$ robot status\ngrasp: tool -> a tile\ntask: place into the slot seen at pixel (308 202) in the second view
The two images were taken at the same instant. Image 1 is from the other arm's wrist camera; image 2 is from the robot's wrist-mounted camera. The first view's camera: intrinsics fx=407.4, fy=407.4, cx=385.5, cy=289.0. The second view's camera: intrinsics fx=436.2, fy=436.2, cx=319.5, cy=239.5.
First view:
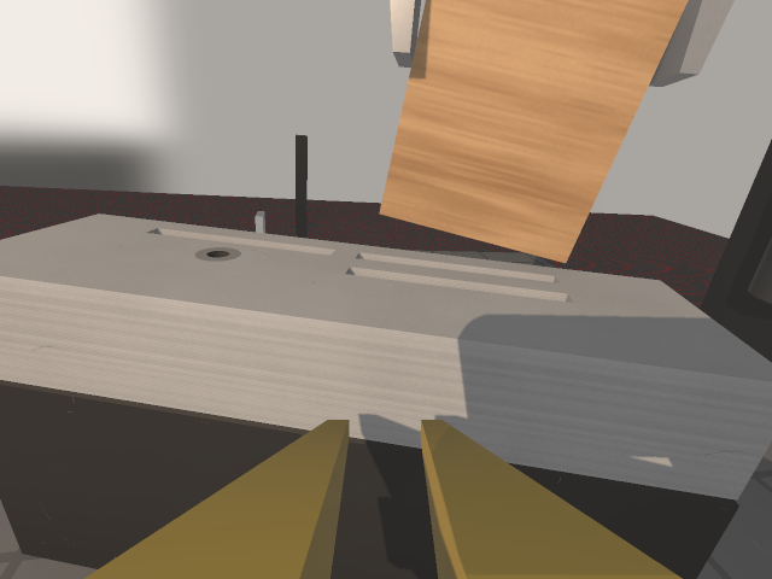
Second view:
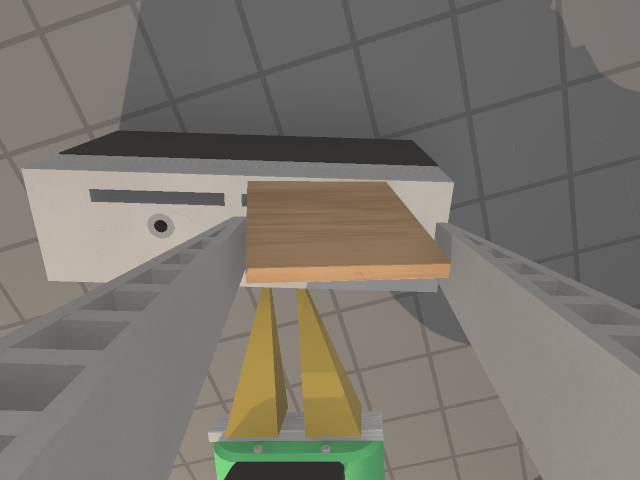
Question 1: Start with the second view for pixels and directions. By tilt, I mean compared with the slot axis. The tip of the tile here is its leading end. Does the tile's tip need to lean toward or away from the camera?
It needs to lean away from the camera.
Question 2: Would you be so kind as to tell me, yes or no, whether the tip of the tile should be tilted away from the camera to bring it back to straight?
Yes
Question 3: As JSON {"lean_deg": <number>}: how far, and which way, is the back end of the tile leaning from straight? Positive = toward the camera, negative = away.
{"lean_deg": -3}
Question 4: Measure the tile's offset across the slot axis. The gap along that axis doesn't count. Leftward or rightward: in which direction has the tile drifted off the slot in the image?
Rightward
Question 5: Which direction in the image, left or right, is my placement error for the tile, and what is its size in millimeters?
Right, 3.6 mm
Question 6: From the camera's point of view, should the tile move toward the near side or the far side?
Toward the far side.
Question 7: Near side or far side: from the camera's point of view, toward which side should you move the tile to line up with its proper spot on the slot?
Far side
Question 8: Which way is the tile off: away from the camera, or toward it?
toward
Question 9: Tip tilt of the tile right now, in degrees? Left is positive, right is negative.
+8°
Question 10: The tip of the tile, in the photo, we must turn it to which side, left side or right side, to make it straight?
right
